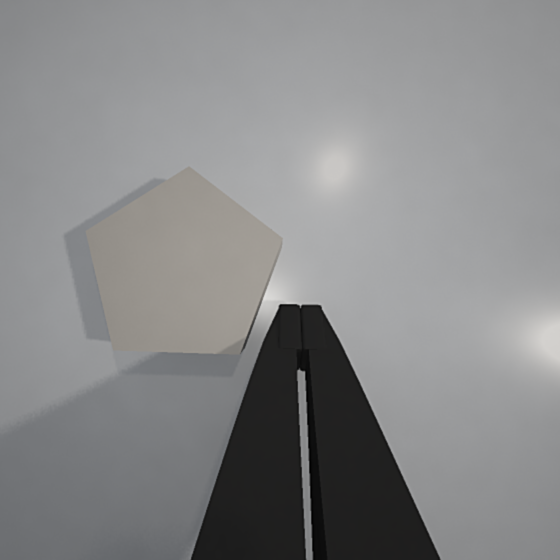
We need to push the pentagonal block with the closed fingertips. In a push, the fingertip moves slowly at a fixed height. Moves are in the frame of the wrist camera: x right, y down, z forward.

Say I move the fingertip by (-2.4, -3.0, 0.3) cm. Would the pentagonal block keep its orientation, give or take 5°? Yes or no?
No
